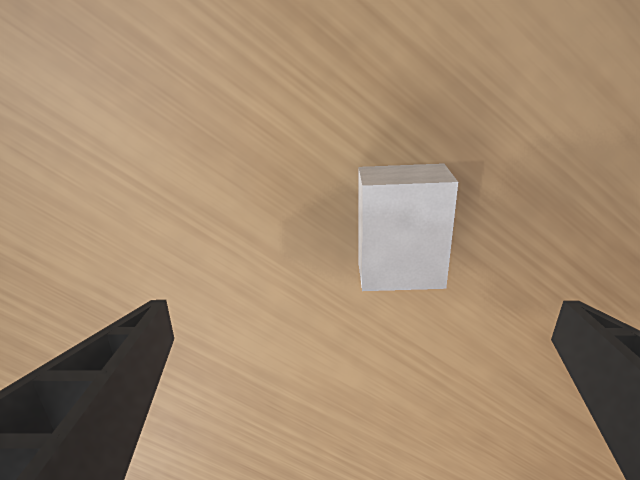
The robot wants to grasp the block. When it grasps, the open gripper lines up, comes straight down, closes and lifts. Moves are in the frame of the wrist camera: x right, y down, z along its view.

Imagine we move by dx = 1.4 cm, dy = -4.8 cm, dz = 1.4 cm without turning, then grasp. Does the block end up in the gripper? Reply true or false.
false

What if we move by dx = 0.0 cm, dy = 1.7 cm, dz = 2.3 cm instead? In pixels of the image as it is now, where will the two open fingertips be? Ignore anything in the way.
(195, 360) and (516, 361)

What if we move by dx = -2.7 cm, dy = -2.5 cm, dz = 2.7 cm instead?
(116, 225) and (426, 225)
